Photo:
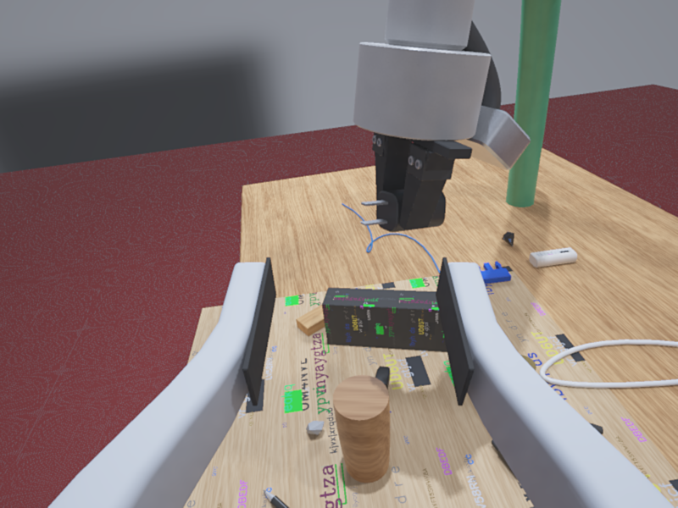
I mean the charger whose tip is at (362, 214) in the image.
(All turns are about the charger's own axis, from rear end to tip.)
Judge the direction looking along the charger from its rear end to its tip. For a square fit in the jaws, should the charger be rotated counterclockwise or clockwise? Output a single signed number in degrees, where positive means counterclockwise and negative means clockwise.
+10.0
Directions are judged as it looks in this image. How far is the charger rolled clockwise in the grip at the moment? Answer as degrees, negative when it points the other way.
-10.0
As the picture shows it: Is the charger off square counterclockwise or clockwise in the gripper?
counterclockwise
